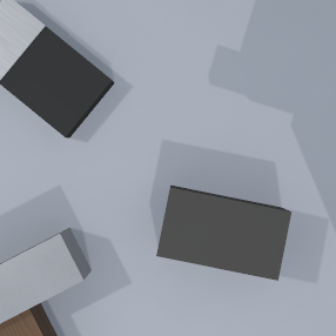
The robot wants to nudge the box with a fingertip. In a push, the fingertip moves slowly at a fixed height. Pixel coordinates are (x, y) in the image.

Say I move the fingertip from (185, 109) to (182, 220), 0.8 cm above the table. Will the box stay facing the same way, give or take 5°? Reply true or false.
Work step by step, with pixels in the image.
In the image, it goes mostly down.
The center of mass is at (221, 230).
The push's line passes left of the center of mass.
Pushing down, left of the center of mass, turns it counterclockwise.
Answer: false
